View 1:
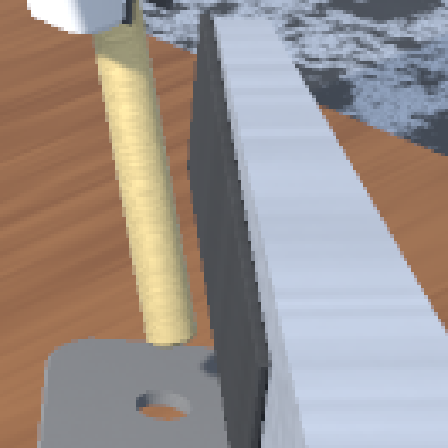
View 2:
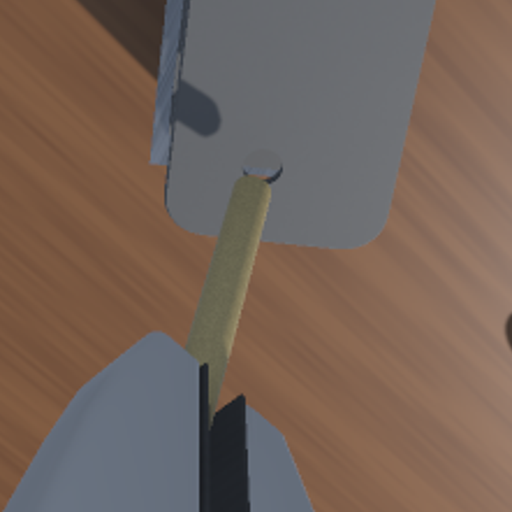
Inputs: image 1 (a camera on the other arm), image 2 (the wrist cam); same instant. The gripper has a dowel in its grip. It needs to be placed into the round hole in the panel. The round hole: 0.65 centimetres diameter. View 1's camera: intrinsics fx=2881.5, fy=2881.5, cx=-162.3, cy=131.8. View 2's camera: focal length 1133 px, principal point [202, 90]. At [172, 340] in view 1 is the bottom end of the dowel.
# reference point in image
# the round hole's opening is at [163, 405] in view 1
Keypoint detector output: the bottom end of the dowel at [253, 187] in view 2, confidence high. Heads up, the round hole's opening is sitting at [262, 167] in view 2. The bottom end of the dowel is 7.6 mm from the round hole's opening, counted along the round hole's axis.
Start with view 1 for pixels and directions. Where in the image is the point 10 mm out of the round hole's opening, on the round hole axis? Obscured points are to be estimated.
[170, 329]
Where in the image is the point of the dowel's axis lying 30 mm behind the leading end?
[128, 89]
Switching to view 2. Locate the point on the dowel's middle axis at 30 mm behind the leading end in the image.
[210, 340]
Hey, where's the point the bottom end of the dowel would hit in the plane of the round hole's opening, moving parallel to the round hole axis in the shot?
[251, 163]
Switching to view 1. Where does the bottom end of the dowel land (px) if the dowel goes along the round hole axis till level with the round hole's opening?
[167, 397]
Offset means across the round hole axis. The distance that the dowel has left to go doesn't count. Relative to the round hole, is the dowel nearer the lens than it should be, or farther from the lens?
Farther
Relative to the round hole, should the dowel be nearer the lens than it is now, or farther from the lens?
Nearer
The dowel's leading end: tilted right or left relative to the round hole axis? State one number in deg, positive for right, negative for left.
15
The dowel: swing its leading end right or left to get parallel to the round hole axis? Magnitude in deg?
Left, 15°
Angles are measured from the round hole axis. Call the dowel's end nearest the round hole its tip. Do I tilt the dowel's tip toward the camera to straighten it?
No.
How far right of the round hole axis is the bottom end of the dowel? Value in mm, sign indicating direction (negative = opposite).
0.4
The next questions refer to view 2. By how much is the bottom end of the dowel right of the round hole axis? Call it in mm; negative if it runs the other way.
-1.7
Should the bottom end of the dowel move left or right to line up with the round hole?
Right
